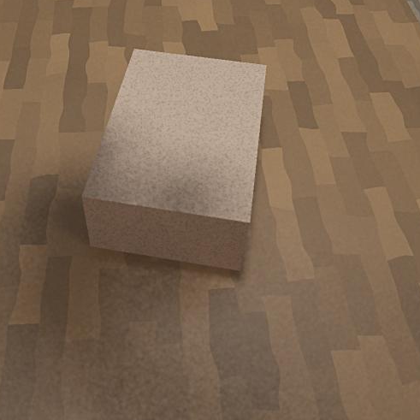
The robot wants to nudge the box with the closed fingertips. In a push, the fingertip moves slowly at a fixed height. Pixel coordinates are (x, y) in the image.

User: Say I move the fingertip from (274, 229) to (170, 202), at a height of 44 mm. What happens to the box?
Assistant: It slides, and turns clockwise by about 25° (seen from above).
